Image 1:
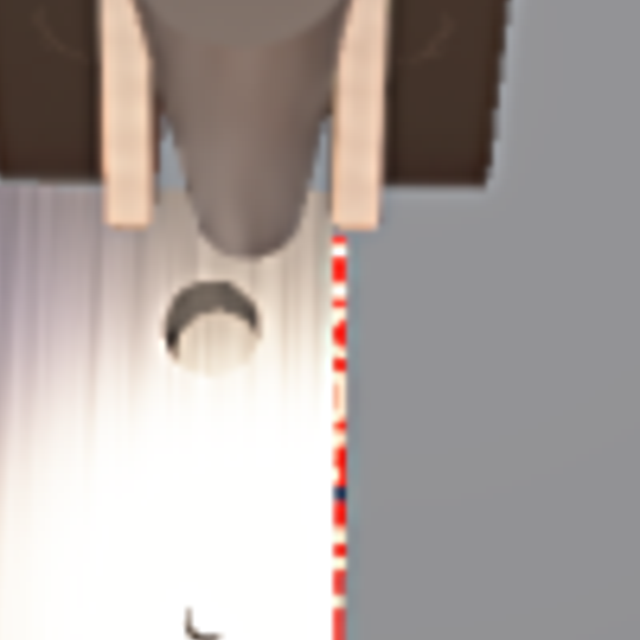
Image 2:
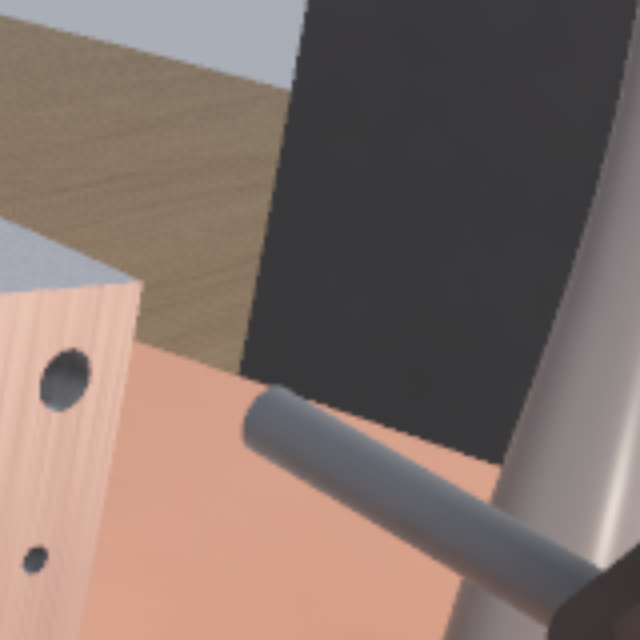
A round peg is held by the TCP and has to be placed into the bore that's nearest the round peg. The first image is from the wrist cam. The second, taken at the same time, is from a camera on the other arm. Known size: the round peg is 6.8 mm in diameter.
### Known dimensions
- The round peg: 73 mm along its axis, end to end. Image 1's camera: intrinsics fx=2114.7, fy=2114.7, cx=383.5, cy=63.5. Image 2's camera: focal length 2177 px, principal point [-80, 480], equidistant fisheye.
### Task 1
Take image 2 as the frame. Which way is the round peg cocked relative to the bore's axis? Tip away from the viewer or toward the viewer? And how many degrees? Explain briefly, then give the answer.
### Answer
Tip at [266, 418]
30 mm back along its center line: [501, 555]
If it were straight, that would be at [505, 539]
The difference has a component of 4.7 px away from the viewer
At about 5.9 px/mm, that's 4.7 / 5.9 = 0.8 mm
Its rear end leans asin(0.8 / 30) = 2° that way, so its tip points toward the viewer
Answer: toward, 2 degrees
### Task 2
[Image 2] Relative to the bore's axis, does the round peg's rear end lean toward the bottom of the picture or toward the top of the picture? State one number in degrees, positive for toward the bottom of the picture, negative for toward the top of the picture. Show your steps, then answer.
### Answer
Tip at [266, 418]
30 mm back along its center line: [501, 555]
If it were straight, that would be at [505, 539]
The difference has a component of 16.2 px toward the bottom of the picture
At about 11.43 px/mm, that's 16.2 / 11.43 = 1.4 mm
Its rear end leans asin(1.4 / 30) = 3° that way, so its tip points toward the top of the picture
Answer: 3
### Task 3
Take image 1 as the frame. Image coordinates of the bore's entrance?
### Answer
[211, 328]
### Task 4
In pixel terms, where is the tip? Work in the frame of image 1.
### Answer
[248, 204]
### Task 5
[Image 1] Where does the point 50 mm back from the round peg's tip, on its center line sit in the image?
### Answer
[245, 67]
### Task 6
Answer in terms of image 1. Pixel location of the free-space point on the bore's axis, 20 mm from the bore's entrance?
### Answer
[204, 296]
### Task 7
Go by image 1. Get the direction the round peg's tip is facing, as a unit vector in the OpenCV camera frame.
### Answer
[-0.06, 0.17, 0.98]
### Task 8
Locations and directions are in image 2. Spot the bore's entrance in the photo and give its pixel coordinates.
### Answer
[65, 380]
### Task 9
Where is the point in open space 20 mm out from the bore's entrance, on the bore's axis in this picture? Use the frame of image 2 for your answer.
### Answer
[196, 449]
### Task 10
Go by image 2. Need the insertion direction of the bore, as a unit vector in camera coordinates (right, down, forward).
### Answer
[-0.59, -0.37, 0.72]
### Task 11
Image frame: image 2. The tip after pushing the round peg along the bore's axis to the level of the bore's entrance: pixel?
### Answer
[92, 332]
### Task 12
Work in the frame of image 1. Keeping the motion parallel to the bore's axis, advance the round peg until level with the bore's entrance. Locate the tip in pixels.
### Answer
[251, 259]
